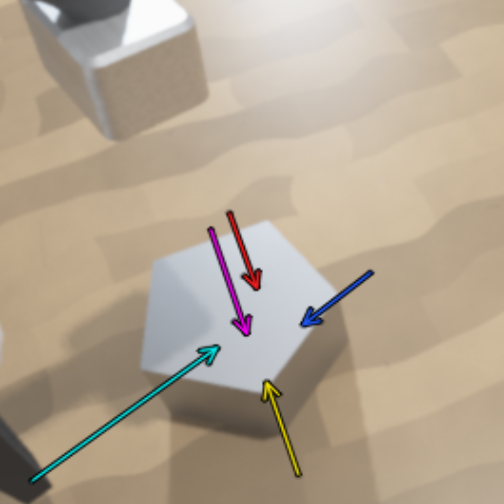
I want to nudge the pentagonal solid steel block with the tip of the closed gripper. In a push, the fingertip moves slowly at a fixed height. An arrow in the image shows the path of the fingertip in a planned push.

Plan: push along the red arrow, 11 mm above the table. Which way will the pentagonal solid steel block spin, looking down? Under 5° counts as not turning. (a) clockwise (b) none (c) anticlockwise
a
